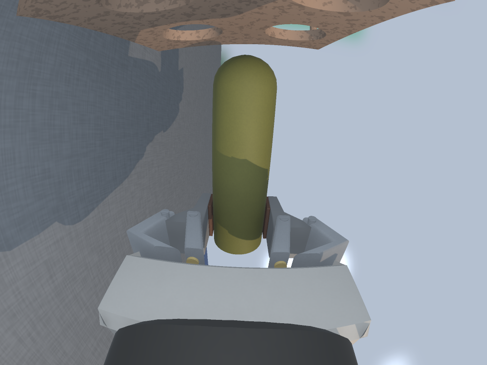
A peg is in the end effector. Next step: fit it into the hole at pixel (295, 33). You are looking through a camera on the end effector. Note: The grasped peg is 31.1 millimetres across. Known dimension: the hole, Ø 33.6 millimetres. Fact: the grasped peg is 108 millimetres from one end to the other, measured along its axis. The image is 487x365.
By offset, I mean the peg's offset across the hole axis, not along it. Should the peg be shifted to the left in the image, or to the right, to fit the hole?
It should be shifted to the right.
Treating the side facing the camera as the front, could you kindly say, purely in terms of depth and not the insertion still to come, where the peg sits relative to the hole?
In front of it
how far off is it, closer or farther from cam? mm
closer, 14.8 mm
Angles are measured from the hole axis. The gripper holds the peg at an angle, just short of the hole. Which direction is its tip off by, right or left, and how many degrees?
Right, 3 degrees
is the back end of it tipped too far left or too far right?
left
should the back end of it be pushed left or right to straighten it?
right
